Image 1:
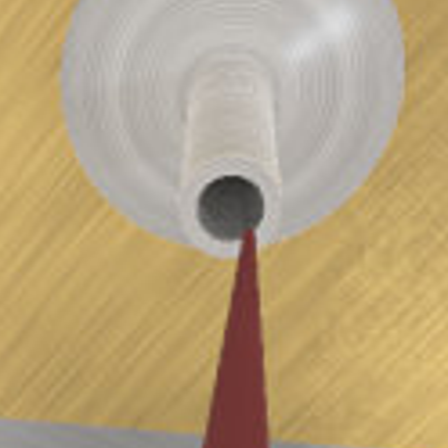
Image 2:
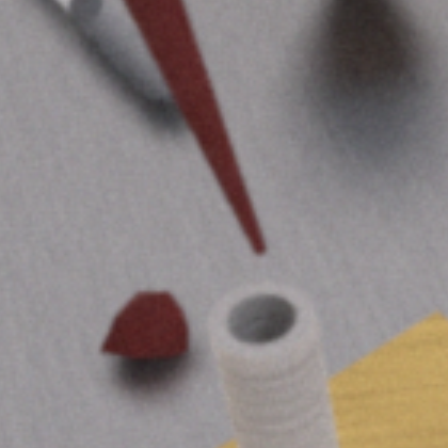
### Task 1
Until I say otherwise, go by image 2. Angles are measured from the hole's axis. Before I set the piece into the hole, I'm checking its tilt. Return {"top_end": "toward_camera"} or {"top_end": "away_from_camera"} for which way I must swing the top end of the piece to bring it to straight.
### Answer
{"top_end": "away_from_camera"}

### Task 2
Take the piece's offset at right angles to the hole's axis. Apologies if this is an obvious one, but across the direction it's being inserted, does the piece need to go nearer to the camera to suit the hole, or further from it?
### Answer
further

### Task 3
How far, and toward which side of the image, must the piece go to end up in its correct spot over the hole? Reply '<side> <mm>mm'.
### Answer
left 1.4mm

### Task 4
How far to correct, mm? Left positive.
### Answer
1.4 mm

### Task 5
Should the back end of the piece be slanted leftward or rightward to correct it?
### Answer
It should be slanted rightward.
